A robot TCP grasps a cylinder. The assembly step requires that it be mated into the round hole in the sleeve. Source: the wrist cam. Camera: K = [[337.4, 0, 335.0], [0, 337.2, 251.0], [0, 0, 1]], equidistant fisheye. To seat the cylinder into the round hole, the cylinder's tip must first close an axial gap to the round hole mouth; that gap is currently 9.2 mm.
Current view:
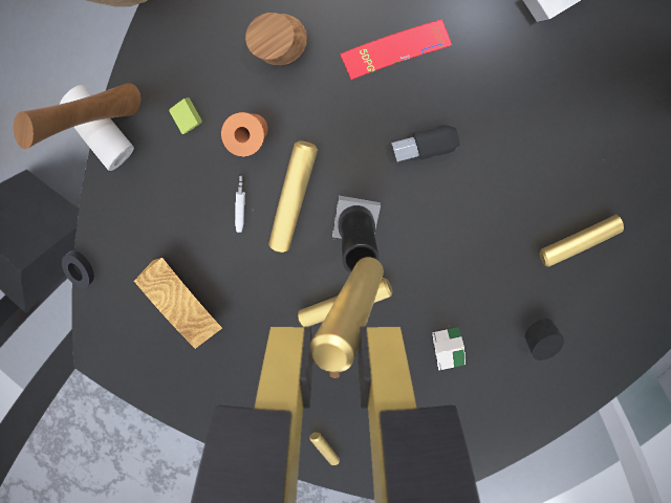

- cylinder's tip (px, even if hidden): (369, 269)

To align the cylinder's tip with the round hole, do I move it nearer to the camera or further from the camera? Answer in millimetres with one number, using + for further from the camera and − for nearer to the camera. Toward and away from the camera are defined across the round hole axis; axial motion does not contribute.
-0.8

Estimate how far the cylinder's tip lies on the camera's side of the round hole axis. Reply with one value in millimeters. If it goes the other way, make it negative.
-0.8
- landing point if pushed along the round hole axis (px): (368, 260)
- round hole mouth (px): (360, 260)

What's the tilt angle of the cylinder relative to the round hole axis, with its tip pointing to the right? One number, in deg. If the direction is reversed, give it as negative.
13
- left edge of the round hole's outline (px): (346, 262)

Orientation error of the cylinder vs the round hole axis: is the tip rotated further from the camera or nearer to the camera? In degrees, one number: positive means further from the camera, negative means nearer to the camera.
14
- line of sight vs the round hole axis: 33°
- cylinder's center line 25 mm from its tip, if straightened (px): (373, 297)
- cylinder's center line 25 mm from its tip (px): (361, 288)
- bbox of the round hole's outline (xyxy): [345, 247, 375, 272]

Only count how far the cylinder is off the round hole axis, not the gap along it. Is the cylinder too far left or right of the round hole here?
right
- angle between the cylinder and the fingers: 19°
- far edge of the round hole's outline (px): (362, 272)
